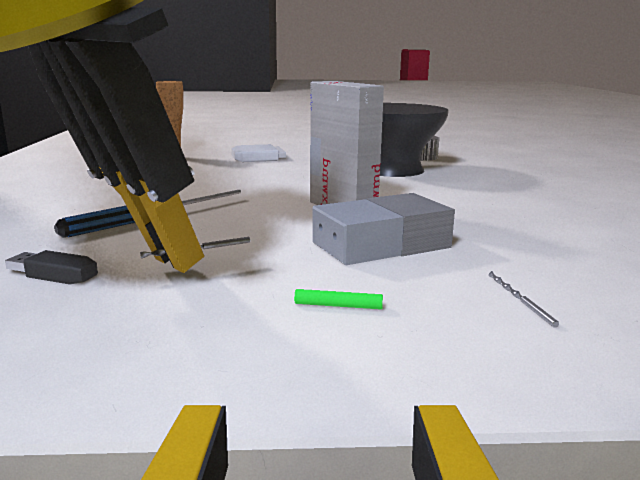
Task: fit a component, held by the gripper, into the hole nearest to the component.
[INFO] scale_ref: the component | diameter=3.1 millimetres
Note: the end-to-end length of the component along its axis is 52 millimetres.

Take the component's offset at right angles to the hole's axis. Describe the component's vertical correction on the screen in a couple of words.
Move it up

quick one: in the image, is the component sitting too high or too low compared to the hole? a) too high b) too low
b
